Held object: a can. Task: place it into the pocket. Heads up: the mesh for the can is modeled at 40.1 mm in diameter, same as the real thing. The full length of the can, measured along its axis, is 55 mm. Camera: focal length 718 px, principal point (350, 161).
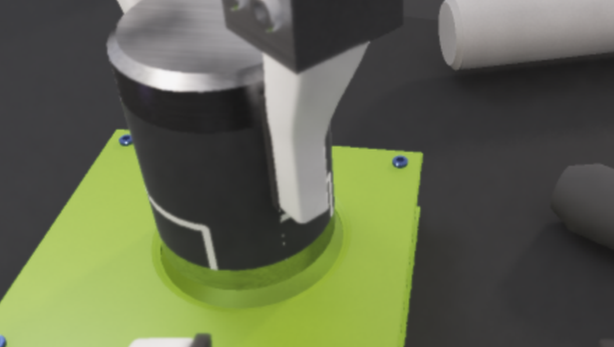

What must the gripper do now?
It's lined up and straight, so guide it straight in.
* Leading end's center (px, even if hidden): (250, 228)
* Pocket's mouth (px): (252, 233)
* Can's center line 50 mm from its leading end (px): (219, 42)
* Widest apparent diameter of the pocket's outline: 184 px
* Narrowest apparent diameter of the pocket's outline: 128 px
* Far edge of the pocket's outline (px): (243, 176)
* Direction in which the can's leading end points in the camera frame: [0.03, 0.77, 0.64]
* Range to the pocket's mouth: 17.2 cm
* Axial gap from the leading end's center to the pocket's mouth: 3 mm
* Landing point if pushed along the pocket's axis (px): (251, 236)
